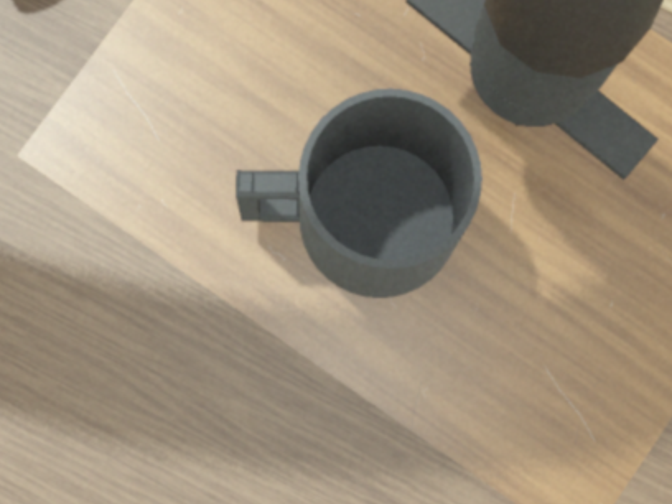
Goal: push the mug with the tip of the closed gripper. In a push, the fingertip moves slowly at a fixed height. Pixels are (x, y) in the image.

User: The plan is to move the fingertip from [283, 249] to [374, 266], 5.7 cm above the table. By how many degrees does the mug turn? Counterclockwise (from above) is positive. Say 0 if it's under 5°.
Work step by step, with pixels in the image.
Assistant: In the image, it goes mostly right.
The center of mass is at [370, 202]. Projected to the push's height, it's at [372, 193].
The push's line passes below the center of mass.
Pushing right, below the center of mass, turns it counterclockwise.
Answer: 28
